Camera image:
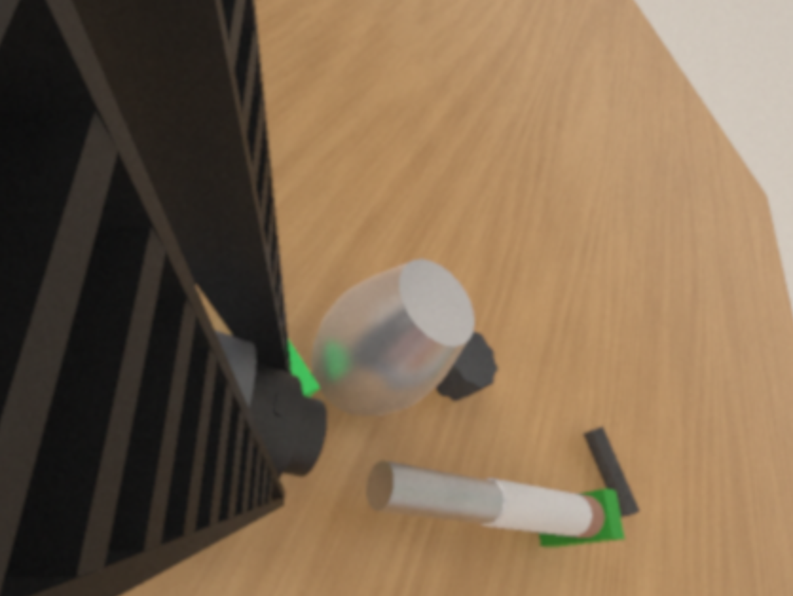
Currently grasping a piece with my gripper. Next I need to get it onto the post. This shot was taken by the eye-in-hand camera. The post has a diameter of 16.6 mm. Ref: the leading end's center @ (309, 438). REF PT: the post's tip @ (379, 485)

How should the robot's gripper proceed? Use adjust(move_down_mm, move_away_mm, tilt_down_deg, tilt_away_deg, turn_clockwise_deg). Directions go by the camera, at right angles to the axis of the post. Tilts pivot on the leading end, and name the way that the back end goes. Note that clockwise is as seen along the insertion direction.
adjust(10.7, 0.3, 3, -1, 0)
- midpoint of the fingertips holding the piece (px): (277, 438)
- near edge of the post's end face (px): (393, 488)
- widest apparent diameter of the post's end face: 51 px
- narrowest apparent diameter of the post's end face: 27 px
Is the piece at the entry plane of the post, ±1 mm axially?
no
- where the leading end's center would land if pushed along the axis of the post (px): (385, 453)
